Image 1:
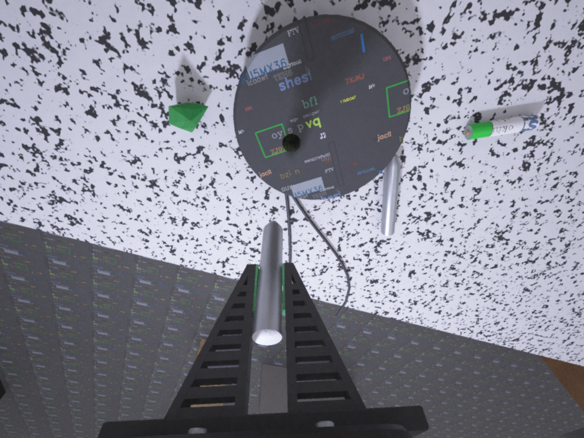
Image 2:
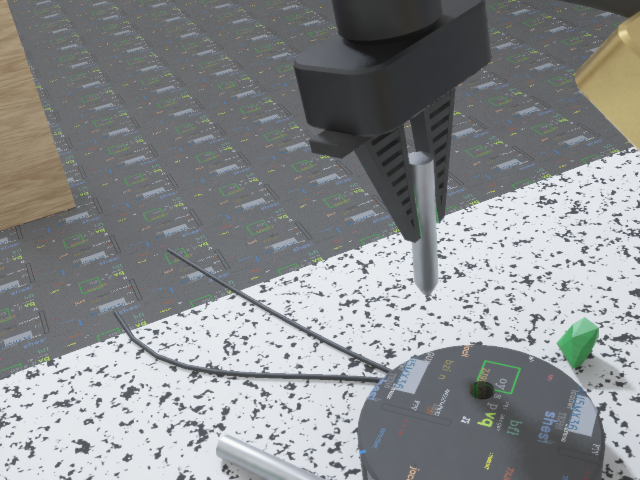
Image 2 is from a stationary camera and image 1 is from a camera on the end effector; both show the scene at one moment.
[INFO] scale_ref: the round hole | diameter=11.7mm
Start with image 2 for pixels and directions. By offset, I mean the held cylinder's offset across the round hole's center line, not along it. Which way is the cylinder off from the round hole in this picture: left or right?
left
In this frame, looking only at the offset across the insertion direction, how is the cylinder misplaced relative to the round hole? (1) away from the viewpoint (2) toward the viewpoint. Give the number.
1
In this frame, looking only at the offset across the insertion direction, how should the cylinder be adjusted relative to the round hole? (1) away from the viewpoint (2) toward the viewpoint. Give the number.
2
